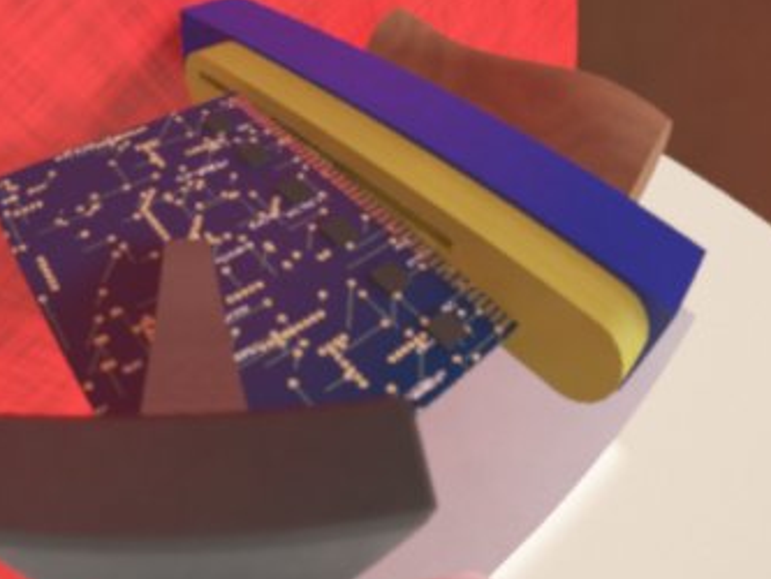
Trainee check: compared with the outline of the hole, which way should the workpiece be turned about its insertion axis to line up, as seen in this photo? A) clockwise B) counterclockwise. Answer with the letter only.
B

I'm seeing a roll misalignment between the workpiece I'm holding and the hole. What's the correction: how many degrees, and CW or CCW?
3° CCW

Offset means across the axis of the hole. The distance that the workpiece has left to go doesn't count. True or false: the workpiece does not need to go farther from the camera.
False

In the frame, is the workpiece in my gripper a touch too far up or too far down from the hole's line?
down
